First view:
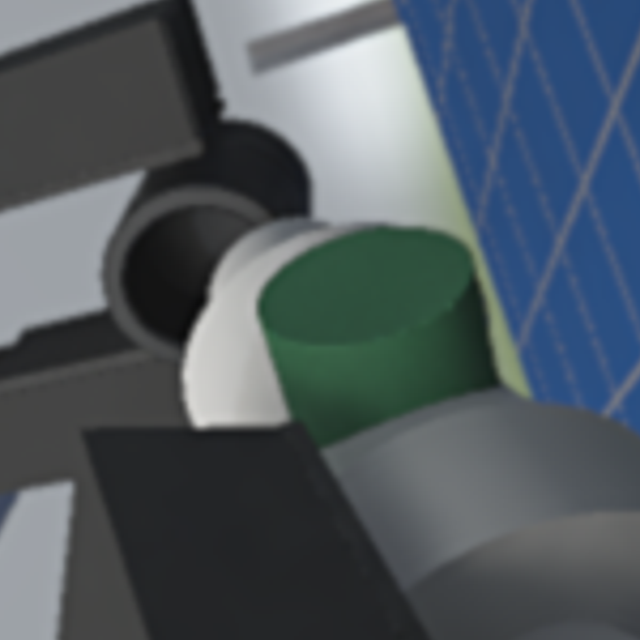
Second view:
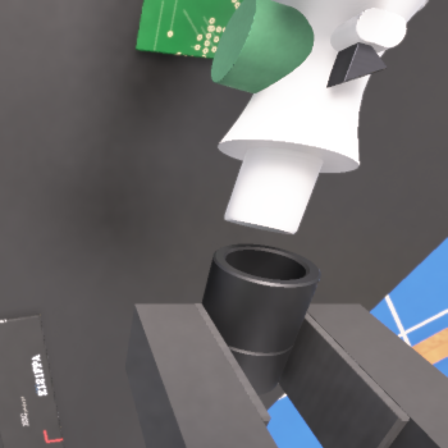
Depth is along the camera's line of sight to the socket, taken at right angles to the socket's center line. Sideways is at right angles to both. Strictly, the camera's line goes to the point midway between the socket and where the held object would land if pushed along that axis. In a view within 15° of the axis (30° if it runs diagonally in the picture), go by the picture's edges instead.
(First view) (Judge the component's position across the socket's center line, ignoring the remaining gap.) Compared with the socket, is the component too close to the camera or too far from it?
Too close
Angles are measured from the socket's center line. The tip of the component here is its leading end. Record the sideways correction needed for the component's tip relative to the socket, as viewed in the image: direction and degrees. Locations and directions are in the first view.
Right, 21.4°
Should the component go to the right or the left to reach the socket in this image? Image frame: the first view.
The left
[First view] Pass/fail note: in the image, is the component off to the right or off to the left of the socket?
Off to the right
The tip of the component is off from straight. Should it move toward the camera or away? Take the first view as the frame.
away
